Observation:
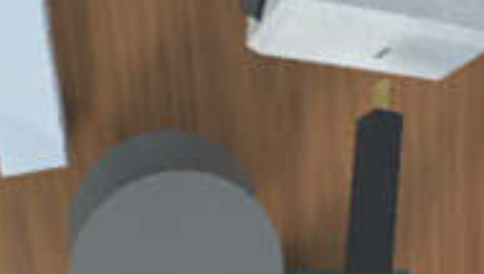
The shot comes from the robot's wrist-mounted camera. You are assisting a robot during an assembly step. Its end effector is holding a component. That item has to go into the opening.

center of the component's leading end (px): (382, 82)
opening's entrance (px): (382, 53)
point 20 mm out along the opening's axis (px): (380, 180)
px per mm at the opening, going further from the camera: 2.2
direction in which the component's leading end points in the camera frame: [0.09, -0.98, 0.18]
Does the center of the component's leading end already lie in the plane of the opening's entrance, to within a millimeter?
no
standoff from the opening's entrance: 5.8 mm
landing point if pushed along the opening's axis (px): (382, 46)
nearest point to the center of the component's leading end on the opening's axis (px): (382, 88)
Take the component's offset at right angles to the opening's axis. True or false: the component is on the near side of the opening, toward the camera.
True
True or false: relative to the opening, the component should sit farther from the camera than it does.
True
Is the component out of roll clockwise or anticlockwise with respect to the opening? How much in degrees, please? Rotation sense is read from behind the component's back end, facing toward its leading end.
Hard to tell from this view: probably between 27° clockwise and 15° anticlockwise. A closer look or another angle would help.
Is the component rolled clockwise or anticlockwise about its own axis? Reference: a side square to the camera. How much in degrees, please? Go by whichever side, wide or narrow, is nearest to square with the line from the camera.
Hard to tell from this view: somewhere between 57° clockwise and 15° clockwise. I'd look again from closer, or from another side.
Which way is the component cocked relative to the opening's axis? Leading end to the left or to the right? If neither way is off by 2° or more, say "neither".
right
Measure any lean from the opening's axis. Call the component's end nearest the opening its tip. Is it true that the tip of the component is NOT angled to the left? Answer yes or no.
yes
